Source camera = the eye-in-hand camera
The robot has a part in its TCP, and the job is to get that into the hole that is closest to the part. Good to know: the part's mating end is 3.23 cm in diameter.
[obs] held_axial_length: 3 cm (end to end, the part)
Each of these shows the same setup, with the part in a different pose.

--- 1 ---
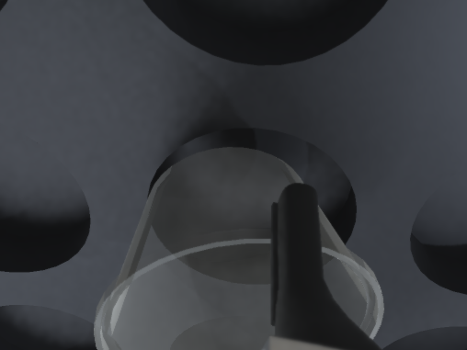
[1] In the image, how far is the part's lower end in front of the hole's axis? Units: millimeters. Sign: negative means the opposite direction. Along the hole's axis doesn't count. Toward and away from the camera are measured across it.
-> 3.7
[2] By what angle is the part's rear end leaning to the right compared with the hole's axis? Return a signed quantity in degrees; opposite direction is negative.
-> 9
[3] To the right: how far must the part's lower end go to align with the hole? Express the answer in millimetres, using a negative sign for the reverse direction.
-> 5.0

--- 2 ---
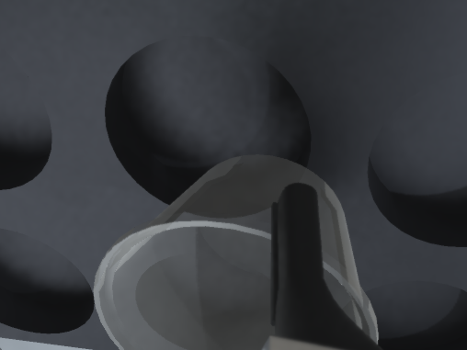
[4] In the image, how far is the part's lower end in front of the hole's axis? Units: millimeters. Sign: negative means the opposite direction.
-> -6.2
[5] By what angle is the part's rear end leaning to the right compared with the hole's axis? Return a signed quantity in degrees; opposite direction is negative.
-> -5
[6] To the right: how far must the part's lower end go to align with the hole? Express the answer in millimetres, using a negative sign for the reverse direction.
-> -16.6

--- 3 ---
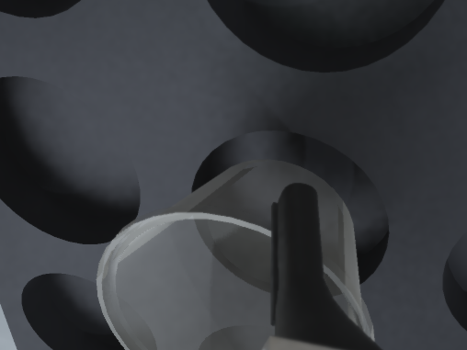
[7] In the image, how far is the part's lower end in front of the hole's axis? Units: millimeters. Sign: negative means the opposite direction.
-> 2.0
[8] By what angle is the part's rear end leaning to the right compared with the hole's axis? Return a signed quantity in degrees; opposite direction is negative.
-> 0
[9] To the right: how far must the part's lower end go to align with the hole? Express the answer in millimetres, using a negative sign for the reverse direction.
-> 1.3

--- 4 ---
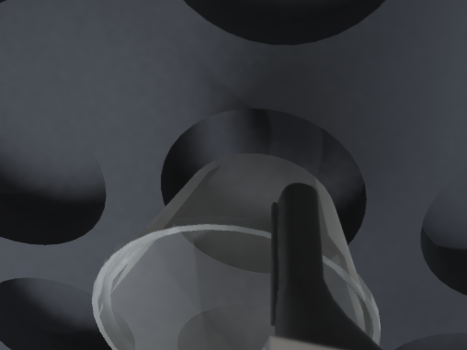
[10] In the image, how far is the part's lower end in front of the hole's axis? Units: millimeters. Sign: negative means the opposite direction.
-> 0.0
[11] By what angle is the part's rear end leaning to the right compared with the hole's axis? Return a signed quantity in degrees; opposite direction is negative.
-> 0
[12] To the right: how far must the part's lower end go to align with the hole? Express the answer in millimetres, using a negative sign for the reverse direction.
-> 0.0
